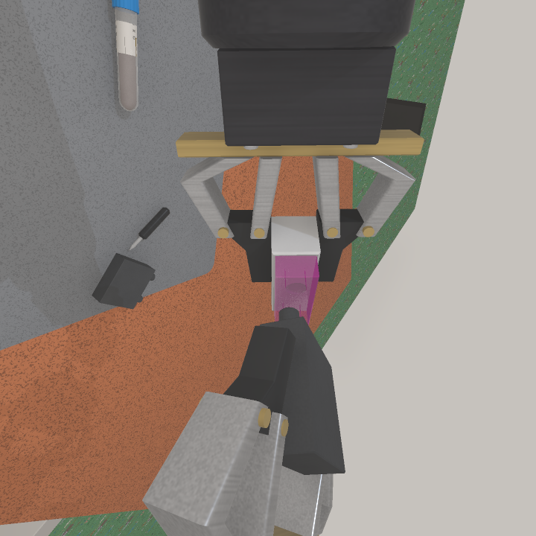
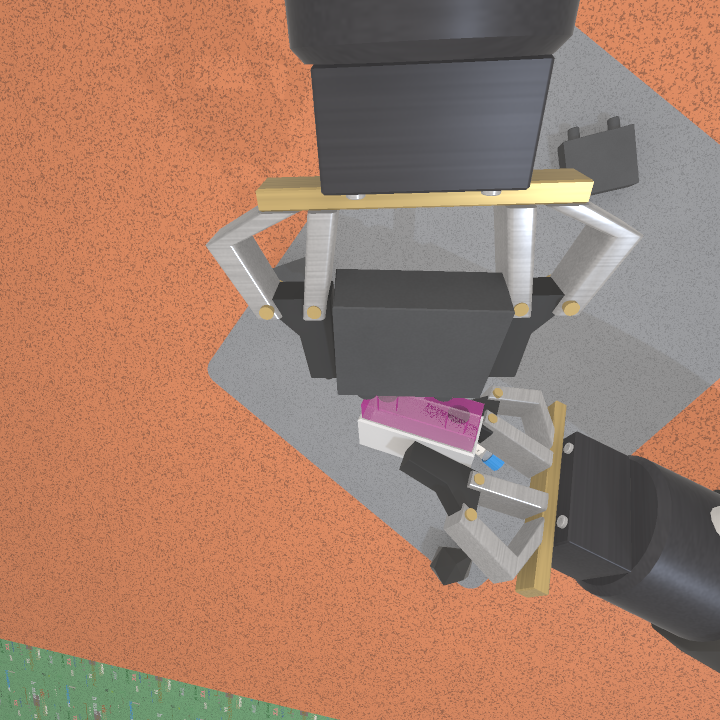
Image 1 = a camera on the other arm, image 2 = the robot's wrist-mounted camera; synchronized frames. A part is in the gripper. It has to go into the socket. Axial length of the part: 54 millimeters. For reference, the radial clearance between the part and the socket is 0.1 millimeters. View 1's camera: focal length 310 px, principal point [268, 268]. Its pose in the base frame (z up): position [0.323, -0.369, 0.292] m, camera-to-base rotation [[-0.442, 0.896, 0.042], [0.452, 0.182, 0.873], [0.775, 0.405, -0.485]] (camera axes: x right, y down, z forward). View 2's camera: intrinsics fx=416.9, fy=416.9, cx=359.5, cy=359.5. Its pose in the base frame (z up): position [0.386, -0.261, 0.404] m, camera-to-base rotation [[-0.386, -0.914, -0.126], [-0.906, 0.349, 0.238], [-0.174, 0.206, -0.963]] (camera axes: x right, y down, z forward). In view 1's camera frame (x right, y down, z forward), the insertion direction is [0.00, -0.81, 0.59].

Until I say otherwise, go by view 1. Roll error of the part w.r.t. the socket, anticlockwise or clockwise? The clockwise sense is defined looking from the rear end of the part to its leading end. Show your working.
Across its leading end, its midline runs from [289, 329] to [307, 326]
Matched to the socket, that would run from [289, 327] to [307, 327]
So it's rolled about 20° anticlockwise
=> anticlockwise
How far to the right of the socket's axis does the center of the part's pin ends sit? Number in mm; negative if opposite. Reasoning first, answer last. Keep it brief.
Leading end at [298, 327], socket at [294, 306]
Gap along the axis ≈ 7.3 mm
Pushed straight in, it lands at [297, 313]
Its miss has a component of 3.1 px to the right
Scale that way ≈ 2.16 px/mm
Offset = 3.1 / 2.16 = 1.4 mm
=> +1.4
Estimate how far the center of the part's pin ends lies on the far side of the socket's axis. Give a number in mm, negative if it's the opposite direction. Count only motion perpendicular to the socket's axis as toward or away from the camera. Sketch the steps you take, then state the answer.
View 1: leading end at [298, 327], socket at [294, 306]
View 2: leading end at [404, 392], socket at [422, 403]
Let g be the gap along the axis, d the offset away from view 1's camera, and s the offset to the right in view 1
s ≈ 1.4 mm
In view 1 it looks 9.9 mm out along the axis: 0.87 g + 0.48 d = 9.9
In view 2 it looks -7.4 mm across the axis (right is positive): -1.0 d - 0.08 s = -7.4
Solving: g = 7.4 mm, d = 7.3 mm
=> +7.3
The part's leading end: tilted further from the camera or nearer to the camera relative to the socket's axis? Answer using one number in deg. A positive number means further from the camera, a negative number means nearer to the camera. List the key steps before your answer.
If it were straight, the part would be seen about 65° from end-on
It's seen about 62° from end-on
Its rear end leans 65 - 62 = 3° nearer to the camera, so its leading end points further from the camera
=> +3
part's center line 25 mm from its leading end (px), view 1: [302, 382]
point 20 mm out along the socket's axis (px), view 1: [296, 348]
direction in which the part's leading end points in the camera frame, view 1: [0.00, -0.77, 0.63]
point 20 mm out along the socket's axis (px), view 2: [426, 373]
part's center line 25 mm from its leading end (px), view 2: [411, 351]
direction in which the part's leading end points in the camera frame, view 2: [-0.01, 0.63, 0.78]
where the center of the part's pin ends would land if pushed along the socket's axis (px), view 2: [404, 402]
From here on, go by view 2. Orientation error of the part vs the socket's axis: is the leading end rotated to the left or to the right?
left
